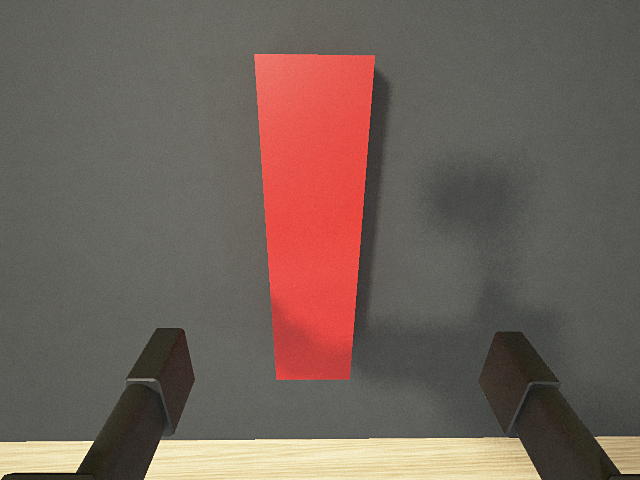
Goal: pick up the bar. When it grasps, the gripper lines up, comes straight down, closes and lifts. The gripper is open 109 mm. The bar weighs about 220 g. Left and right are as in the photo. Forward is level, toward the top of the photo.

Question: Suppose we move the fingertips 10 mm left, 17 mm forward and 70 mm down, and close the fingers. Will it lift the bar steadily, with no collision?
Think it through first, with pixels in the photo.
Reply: Open fingertips: (210, 230) and (416, 233)
Their height above the table: 15 mm
Way in: clear.
The fingers overlap it by 17 mm from their tips.
Width at the pads: 44 mm
Once gripped, the pads press on it head-on.
Weight: about 220 g
Center of mass: (313, 241), 5 mm horizontally from the middle of where it's gripped
The pads can hold that.
Answer: Yes.

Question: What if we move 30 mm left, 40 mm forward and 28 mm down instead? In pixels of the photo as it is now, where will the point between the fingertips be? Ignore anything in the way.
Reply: (259, 226)

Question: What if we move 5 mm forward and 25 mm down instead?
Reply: (336, 303)

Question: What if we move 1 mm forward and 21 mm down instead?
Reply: (335, 315)

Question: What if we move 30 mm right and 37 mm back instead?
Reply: (407, 420)

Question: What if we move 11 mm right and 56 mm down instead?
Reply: (354, 273)

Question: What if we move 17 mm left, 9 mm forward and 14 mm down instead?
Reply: (295, 313)

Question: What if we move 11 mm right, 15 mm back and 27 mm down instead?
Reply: (359, 334)

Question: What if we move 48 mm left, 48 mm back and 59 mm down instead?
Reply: (250, 339)
